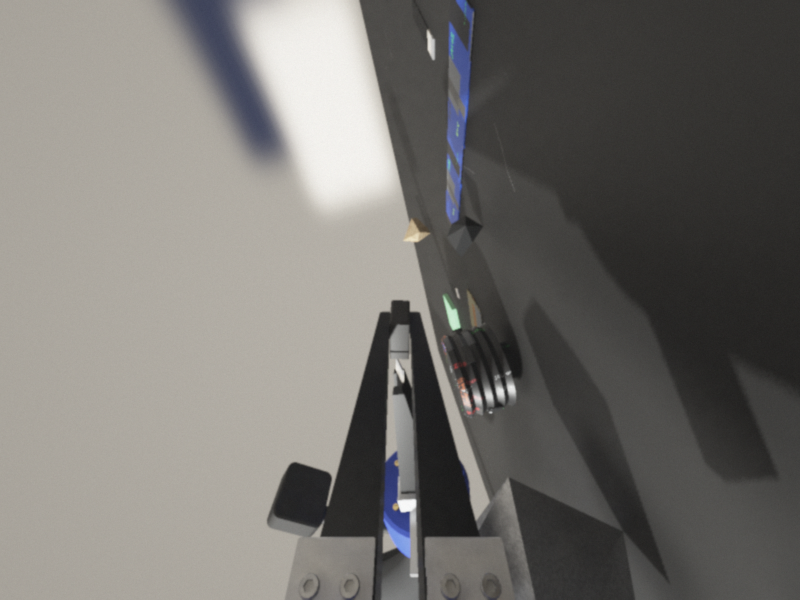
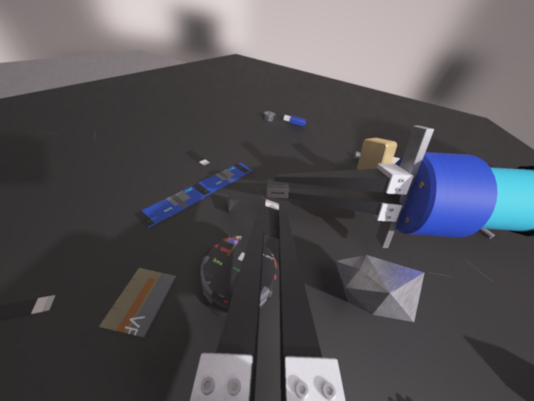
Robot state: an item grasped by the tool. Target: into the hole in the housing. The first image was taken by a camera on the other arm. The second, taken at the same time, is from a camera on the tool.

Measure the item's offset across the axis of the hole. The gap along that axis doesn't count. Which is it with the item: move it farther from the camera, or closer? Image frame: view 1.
Move it closer to the camera, 4.0 mm.
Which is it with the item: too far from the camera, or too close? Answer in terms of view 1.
Too far from the camera, 4.0 mm.
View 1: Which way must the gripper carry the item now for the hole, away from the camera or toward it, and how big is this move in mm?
Toward the camera, 4.0 mm.
